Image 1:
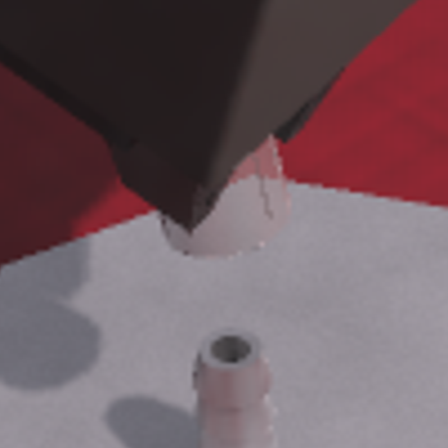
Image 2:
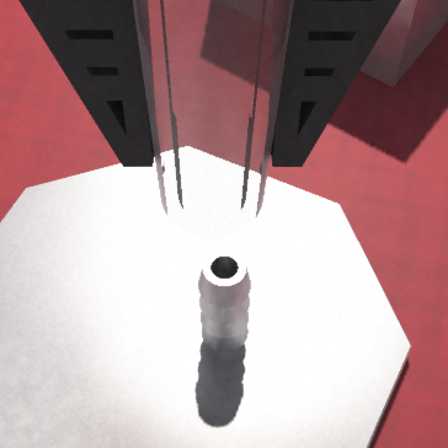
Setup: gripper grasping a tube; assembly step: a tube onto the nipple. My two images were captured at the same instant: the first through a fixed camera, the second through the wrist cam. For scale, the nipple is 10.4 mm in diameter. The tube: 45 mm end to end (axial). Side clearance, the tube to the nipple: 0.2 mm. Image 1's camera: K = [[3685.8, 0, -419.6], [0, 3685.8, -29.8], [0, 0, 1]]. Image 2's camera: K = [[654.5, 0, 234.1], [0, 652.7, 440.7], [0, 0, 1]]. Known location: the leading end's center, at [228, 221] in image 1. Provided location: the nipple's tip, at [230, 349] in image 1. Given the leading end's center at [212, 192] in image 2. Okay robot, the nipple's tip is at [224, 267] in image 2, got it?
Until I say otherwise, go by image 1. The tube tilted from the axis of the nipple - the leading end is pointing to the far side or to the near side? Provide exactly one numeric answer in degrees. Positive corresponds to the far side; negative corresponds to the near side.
-6
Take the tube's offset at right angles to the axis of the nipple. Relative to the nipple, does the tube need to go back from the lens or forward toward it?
Forward toward the lens, 1.8 mm.
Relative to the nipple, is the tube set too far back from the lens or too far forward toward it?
Too far back from the lens, 1.8 mm.
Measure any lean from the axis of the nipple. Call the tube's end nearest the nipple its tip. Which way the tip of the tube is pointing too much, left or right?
It points too much to the right.
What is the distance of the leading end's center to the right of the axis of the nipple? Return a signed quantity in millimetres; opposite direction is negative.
0.8
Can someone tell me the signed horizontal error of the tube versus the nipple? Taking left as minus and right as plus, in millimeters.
+0.8 mm
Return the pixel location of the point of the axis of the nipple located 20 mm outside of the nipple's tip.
[222, 232]
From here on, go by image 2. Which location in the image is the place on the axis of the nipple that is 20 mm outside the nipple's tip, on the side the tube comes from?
[224, 191]
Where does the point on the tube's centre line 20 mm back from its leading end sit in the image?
[212, 106]
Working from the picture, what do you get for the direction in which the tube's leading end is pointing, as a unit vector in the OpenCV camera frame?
[-0.04, 0.17, 0.98]
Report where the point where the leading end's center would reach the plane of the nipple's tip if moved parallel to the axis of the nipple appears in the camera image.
[214, 269]
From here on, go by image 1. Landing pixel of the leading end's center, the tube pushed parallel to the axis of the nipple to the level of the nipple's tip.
[235, 339]
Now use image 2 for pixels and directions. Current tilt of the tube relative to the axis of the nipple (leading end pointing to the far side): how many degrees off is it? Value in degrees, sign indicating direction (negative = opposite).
11
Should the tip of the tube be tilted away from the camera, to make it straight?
No
